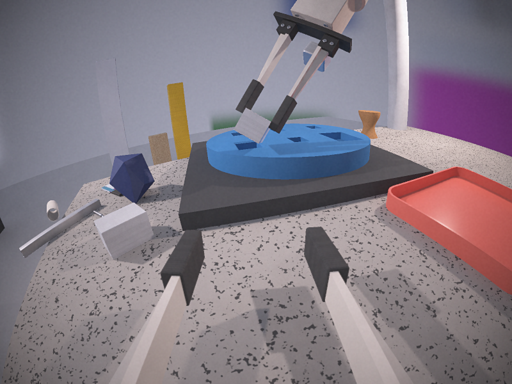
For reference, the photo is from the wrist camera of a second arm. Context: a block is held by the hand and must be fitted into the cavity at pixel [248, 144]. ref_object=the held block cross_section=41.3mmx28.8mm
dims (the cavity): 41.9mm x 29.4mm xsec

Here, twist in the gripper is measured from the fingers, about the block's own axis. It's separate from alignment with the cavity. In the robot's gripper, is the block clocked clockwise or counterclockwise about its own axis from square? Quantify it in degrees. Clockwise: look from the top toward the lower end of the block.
counterclockwise, 15.8°

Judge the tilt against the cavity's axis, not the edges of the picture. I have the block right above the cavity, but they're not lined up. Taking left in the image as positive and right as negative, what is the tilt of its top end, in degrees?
-33.5°

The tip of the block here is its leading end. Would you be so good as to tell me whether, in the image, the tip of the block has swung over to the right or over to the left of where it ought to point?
It has swung 33.5° over to the left.

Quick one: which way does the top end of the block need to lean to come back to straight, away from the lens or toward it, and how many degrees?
Toward the lens, 5.5°

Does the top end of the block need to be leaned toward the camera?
Yes

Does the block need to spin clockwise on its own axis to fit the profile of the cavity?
no

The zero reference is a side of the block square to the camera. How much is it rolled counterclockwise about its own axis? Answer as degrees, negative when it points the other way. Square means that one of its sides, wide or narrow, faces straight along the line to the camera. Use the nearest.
-7.3

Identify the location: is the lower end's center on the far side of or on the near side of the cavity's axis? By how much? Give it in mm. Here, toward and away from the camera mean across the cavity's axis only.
Hard to tell from this view: probably between 41.0 mm to the near side and 16.0 mm to the near side. I'd look again from closer, or from another side.

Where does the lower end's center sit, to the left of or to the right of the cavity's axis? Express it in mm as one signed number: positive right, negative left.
1.1
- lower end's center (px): (248, 136)
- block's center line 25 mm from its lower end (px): (260, 116)
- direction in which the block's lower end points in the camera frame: [-0.49, 0.83, 0.27]
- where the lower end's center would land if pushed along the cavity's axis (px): (250, 151)
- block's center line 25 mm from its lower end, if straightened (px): (247, 113)
